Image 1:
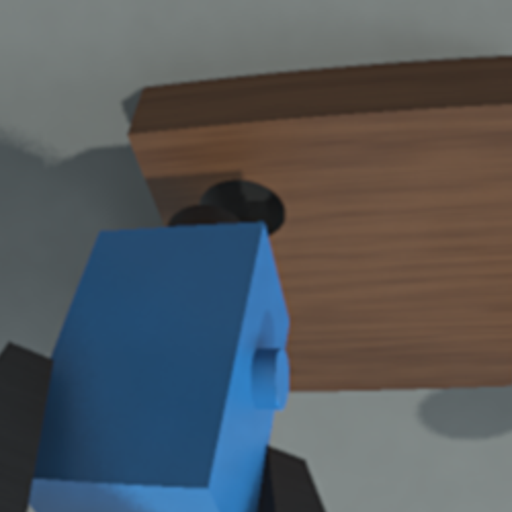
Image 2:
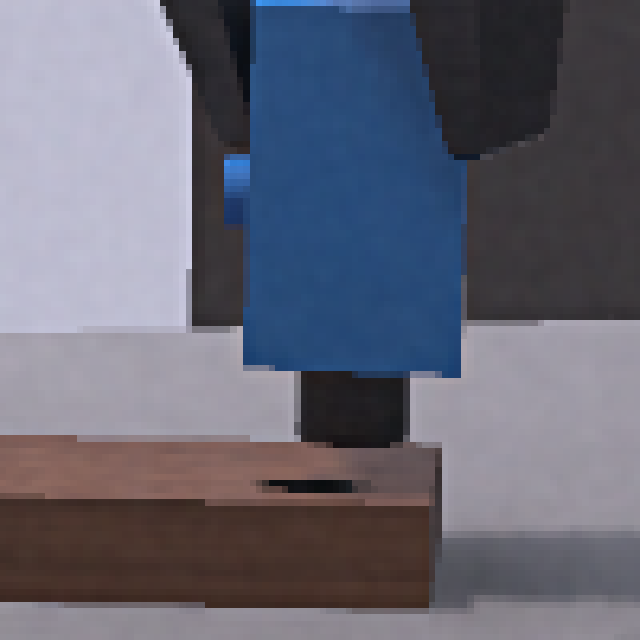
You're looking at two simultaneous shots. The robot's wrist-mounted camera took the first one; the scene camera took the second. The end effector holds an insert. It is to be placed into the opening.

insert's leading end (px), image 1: (208, 234)
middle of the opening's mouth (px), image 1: (242, 211)
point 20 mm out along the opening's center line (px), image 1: (227, 300)
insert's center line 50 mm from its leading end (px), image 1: (140, 489)
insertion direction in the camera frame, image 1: [0.11, -0.77, 0.62]
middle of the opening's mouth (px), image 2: (313, 485)
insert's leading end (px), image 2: (352, 438)
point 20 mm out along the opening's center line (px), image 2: (314, 329)
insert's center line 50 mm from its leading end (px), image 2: (363, 48)
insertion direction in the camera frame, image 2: [-0.01, 1.00, -0.02]
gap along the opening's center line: 6.3 mm
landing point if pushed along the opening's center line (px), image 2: (351, 487)
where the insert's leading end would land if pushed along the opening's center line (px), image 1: (213, 208)

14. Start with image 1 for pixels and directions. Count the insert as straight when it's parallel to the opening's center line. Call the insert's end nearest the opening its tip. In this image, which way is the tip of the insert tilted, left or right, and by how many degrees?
Right, 2.7 degrees

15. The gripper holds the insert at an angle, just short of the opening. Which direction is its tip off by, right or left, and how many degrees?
Right, 2.7 degrees

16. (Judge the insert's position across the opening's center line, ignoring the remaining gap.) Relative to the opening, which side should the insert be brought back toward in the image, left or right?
Right

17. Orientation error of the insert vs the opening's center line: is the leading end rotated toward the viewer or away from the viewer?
away

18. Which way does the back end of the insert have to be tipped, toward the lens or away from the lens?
Away from the lens

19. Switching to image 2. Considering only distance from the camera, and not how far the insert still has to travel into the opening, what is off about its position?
It is too close to the camera

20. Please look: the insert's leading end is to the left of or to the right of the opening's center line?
right
